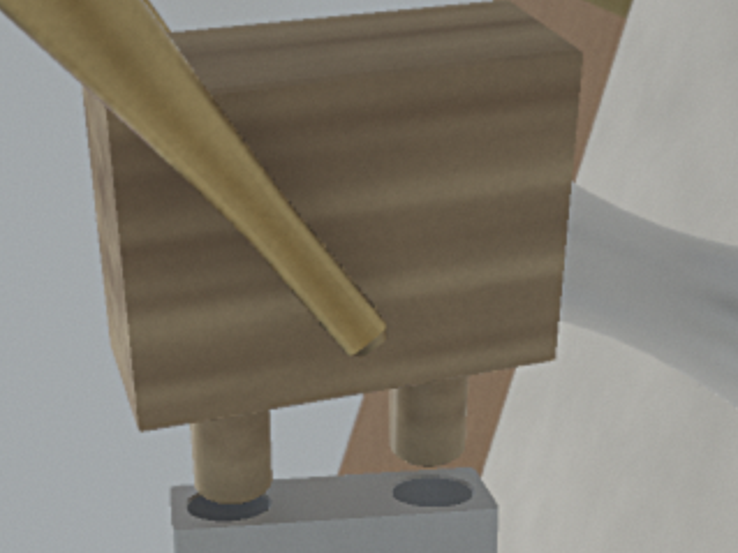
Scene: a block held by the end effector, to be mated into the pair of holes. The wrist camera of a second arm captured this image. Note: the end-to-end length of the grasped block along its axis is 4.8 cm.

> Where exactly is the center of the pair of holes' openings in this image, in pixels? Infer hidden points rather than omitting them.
(331, 497)
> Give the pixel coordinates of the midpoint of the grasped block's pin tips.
(332, 466)
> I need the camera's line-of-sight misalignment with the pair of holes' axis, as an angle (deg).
67 degrees
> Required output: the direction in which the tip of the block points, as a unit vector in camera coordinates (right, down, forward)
[0.00, 0.85, 0.53]
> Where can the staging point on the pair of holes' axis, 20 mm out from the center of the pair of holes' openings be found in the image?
(329, 321)
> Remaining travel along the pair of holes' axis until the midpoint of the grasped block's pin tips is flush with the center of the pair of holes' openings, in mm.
2.2 mm
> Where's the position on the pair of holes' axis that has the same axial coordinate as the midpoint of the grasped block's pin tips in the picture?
(330, 478)
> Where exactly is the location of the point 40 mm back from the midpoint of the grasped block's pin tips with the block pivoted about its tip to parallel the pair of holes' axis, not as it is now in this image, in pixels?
(328, 104)
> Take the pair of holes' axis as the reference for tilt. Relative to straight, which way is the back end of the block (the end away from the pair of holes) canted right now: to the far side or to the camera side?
Camera side
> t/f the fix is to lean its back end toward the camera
false
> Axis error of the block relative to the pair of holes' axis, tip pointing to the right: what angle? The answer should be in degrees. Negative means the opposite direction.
0
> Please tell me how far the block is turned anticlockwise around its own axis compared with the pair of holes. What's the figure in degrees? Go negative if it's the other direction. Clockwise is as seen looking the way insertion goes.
9
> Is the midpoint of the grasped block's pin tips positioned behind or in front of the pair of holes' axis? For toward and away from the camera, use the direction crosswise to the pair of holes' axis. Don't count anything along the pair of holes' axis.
Behind
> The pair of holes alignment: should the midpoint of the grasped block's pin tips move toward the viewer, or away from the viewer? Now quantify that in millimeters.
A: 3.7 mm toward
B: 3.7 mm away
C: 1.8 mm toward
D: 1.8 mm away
A
